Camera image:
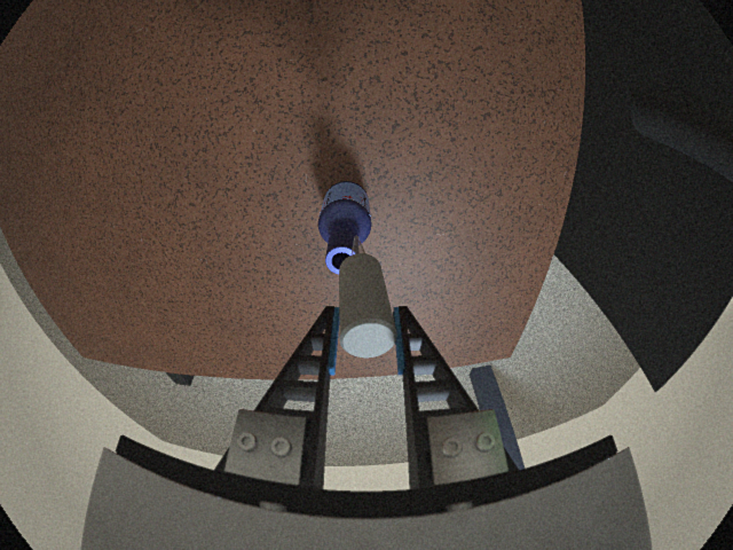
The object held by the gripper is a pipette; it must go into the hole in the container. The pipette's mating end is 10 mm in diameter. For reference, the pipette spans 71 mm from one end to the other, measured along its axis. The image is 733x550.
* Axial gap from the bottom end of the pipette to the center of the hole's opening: 0.2 mm
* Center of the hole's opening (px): [342, 261]
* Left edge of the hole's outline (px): [331, 261]
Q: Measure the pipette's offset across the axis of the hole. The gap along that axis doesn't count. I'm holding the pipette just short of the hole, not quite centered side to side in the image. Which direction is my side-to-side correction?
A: Leftward.
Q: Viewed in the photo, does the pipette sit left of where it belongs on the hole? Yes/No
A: No
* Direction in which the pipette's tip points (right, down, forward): [-0.08, -0.56, 0.83]
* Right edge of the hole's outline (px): [352, 261]
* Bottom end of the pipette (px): [356, 237]
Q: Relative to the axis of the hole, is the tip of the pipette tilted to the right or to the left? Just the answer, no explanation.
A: Left
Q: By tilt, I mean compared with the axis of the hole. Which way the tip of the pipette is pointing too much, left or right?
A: It points too much to the left.
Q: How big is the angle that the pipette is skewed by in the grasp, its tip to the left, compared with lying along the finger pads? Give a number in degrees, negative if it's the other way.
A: +5
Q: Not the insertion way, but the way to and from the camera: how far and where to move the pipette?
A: 15.4 mm farther from the camera
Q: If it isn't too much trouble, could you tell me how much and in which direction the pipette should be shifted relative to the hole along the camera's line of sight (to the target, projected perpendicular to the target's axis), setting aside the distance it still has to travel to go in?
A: 15.4 mm away from the camera
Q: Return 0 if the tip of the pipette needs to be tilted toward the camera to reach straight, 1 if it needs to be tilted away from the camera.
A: 0
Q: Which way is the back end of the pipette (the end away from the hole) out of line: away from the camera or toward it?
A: Toward it
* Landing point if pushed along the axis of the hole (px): [356, 237]
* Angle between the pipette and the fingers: 7°
